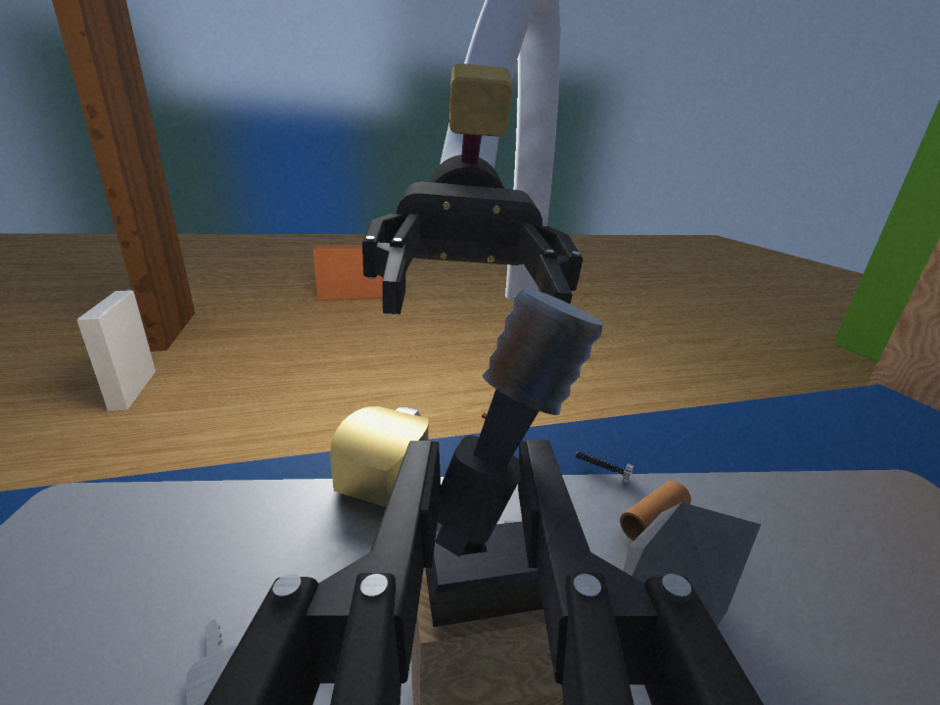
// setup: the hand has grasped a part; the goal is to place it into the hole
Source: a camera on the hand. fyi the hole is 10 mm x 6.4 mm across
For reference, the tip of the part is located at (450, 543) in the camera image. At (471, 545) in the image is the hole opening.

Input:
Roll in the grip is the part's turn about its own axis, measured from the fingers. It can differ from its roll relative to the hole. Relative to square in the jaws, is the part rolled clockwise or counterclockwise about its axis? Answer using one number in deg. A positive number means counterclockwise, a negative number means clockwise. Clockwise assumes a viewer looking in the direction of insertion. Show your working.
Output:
Across its tip, its midline runs from (438, 536) to (462, 550)
Square in the fingers, that would run from (437, 540) to (463, 546)
So it's rolled about 21° clockwise
Final answer: -21

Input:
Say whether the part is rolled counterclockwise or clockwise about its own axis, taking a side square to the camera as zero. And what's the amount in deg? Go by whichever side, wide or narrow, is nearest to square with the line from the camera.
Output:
clockwise, 3 degrees

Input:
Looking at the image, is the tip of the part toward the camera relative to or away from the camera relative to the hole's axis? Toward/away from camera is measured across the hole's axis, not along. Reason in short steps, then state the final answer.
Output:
Tip at (450, 543), hole at (471, 545)
Gap along the axis ≈ 12.6 mm
Pushed straight in, it lands at (449, 571)
Its miss has a component of 27.2 px toward the camera
Scale that way ≈ 2.51 px/mm
Offset = 27.2 / 2.51 = 10.8 mm
Final answer: toward

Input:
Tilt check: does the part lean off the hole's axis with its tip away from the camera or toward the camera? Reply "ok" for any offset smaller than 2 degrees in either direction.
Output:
away

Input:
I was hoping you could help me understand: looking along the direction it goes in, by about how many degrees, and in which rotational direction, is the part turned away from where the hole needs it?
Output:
33° clockwise

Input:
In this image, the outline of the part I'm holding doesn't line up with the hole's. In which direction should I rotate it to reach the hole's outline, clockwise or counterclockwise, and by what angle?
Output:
Counterclockwise, 33°.

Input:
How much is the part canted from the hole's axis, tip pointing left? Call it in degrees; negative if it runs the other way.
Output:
15

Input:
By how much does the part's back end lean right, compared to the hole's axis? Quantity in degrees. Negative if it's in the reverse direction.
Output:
15
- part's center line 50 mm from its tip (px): (507, 422)
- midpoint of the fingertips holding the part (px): (479, 465)
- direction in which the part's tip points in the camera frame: [-0.32, 0.83, 0.46]
